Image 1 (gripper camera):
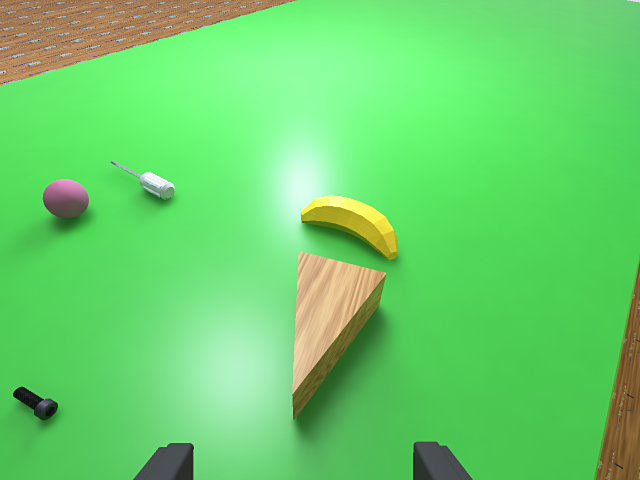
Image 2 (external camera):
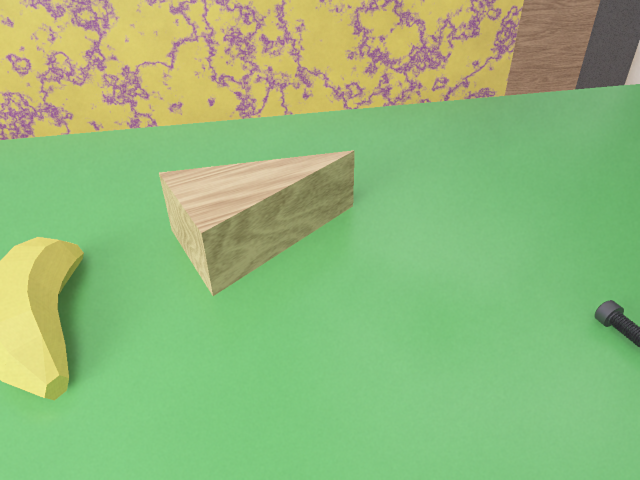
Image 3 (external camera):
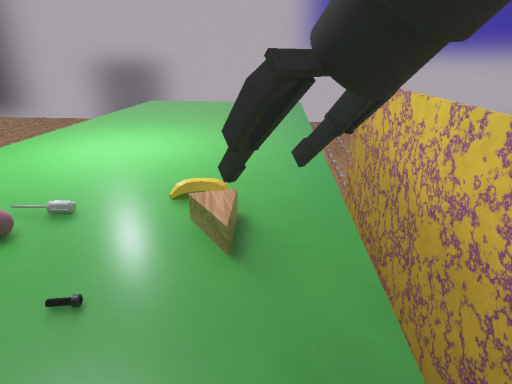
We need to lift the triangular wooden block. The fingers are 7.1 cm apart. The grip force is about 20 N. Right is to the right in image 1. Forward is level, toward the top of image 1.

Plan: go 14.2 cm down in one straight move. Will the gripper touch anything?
Yes
